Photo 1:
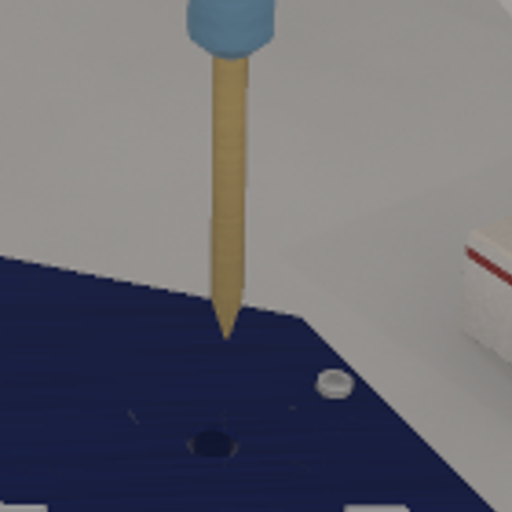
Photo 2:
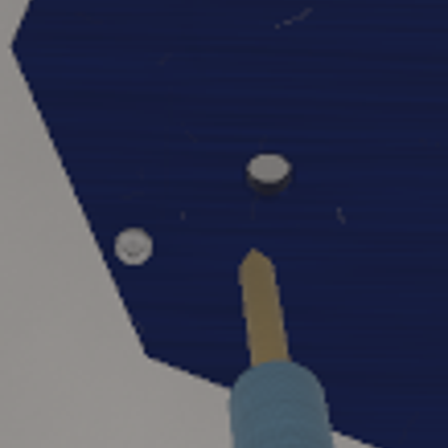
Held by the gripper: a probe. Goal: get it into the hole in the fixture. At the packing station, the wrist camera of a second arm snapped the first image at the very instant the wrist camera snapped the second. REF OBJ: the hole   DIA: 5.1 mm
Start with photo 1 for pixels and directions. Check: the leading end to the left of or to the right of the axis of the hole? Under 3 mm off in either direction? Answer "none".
none
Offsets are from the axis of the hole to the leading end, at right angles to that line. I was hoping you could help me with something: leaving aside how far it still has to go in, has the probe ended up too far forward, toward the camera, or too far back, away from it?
back
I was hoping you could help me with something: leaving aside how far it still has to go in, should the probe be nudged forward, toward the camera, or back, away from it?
forward
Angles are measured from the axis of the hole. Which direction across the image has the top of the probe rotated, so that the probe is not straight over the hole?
Left
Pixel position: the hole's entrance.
(213, 440)
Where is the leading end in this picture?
(226, 336)
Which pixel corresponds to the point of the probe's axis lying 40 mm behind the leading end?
(231, 19)
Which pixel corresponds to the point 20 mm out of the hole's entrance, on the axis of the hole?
(224, 292)
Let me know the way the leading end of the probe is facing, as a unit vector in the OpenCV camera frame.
[-0.01, 0.89, 0.46]
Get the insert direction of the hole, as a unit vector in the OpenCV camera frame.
[-0.06, 0.88, 0.47]
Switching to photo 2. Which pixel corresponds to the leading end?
(253, 251)
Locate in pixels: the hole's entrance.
(268, 176)
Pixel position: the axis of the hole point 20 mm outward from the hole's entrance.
(270, 237)
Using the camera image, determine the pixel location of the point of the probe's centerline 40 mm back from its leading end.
(277, 410)
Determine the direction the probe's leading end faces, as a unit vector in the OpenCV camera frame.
[-0.09, -0.32, 0.94]
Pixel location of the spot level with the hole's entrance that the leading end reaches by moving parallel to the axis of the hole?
(253, 219)
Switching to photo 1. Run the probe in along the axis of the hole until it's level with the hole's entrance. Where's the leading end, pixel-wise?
(220, 409)
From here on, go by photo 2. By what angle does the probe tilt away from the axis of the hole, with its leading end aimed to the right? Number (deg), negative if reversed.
-3
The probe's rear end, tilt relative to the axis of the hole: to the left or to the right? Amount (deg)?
right, 3 degrees
